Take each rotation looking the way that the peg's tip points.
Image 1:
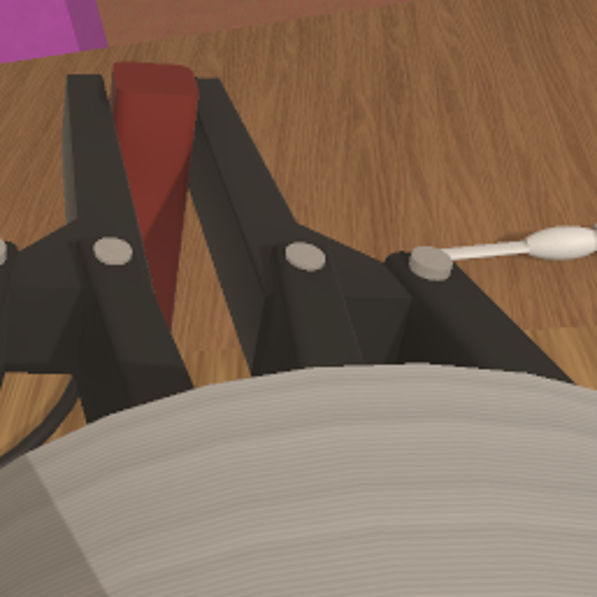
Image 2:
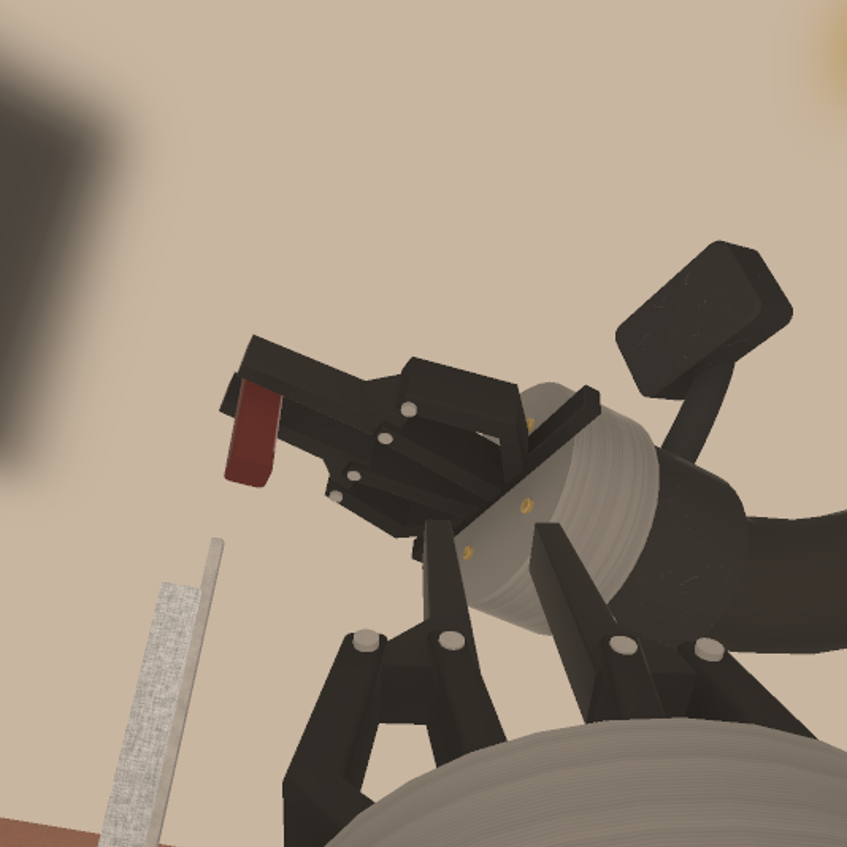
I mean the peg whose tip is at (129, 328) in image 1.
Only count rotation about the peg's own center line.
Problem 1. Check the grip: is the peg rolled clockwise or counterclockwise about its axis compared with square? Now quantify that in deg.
Clockwise, 5 degrees
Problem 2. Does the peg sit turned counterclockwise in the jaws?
No
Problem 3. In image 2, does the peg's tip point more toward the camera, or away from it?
Toward
